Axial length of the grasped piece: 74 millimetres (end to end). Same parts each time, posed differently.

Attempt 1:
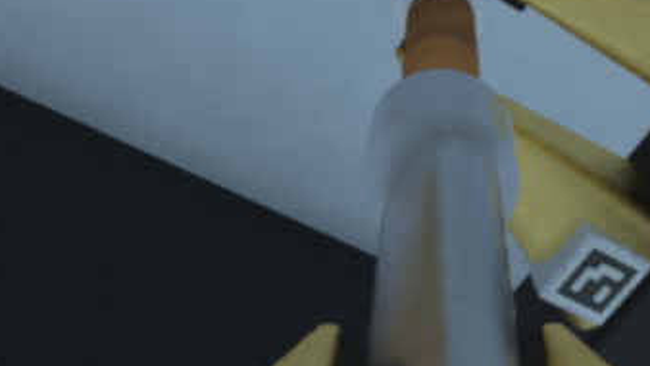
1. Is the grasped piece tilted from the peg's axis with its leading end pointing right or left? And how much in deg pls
0 deg
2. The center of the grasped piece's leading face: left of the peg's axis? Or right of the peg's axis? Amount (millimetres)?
0.0 mm
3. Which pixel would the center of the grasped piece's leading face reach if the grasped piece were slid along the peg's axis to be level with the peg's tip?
(440,78)

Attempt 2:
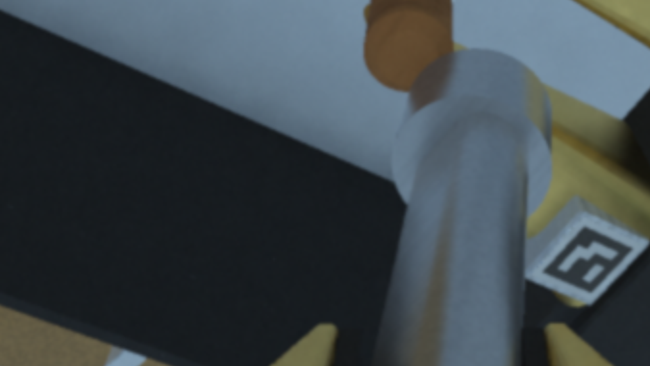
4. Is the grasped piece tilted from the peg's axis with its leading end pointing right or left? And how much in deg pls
6 deg right
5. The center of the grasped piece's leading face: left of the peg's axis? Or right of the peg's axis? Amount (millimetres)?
9.5 mm right
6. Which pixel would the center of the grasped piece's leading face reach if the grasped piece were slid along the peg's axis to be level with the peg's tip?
(478,110)

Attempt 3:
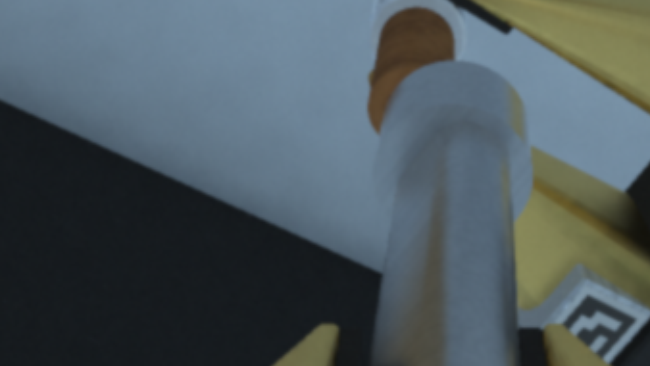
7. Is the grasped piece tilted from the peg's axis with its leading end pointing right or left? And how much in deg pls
2 deg right
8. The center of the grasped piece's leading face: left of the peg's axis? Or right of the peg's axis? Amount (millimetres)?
6.1 mm right
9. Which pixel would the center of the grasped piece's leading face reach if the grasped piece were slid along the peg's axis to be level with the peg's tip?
(455,123)

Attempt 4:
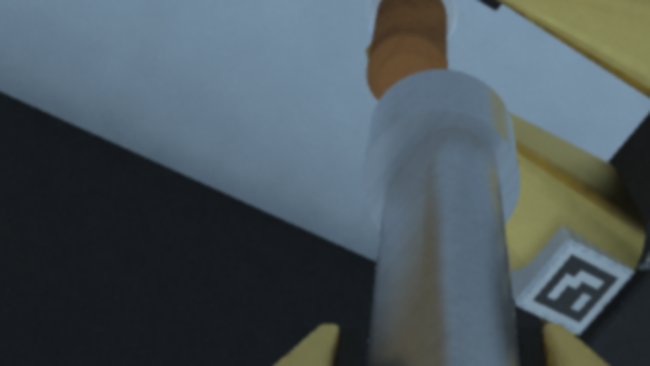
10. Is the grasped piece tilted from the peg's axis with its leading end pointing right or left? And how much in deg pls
0 deg
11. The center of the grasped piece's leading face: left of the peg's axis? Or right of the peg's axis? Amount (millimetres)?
5.2 mm right
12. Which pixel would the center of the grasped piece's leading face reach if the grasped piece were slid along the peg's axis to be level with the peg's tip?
(440,95)

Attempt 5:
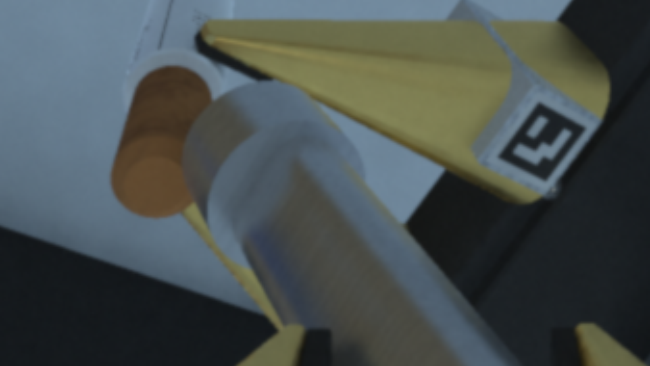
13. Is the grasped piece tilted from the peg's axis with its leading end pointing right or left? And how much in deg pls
17 deg left
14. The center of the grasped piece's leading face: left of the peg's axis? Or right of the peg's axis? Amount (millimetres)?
12.6 mm right
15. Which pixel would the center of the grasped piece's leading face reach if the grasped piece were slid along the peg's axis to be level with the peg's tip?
(257,140)

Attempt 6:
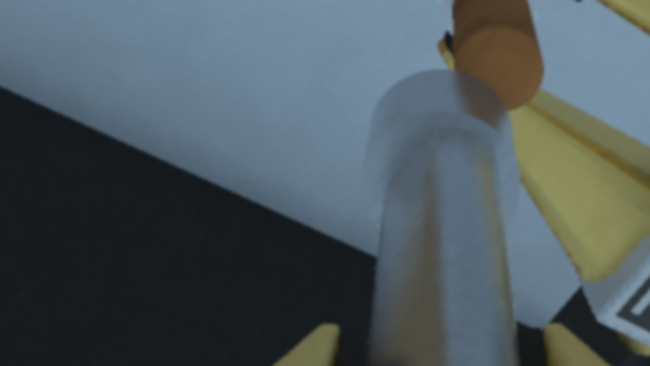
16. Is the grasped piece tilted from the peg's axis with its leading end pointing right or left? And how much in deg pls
0 deg
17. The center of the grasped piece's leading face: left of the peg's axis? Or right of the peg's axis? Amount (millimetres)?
8.5 mm left
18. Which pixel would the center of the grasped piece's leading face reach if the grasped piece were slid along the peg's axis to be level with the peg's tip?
(440,135)
